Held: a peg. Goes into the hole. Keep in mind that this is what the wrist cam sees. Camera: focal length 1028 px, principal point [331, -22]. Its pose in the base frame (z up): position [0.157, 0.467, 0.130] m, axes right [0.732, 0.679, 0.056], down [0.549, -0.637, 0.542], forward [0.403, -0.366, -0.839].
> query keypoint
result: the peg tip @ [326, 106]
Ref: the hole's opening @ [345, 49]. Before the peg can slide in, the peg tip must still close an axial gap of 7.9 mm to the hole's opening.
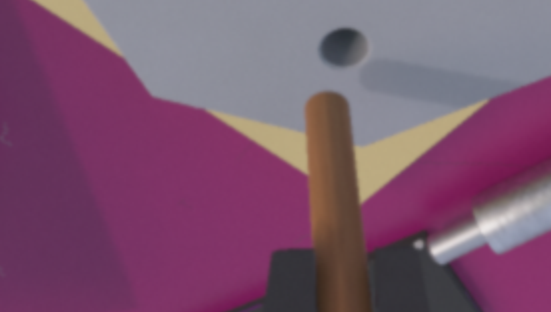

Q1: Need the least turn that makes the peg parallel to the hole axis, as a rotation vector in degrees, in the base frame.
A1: [-1, -1, 0]
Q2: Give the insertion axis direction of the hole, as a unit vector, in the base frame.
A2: [0.00, 0.00, -1.00]
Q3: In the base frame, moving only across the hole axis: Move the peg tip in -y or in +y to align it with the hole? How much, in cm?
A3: 0.38 cm +y
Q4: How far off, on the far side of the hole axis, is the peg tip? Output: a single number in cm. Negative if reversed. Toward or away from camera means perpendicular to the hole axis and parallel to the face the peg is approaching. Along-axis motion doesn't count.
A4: 0.24
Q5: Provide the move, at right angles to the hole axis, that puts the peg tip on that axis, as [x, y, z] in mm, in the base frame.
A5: [0.2, 3.8, 0.0]
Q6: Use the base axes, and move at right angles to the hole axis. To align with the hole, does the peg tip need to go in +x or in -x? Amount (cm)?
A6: 0.02 cm +x
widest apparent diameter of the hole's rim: 48 px
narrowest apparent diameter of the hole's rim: 39 px
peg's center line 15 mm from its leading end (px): [334, 197]
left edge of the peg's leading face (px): [304, 108]
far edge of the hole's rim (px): [346, 68]
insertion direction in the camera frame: [-0.06, -0.54, 0.84]
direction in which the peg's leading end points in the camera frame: [-0.06, -0.56, 0.83]
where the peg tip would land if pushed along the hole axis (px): [323, 66]
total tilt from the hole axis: 1°
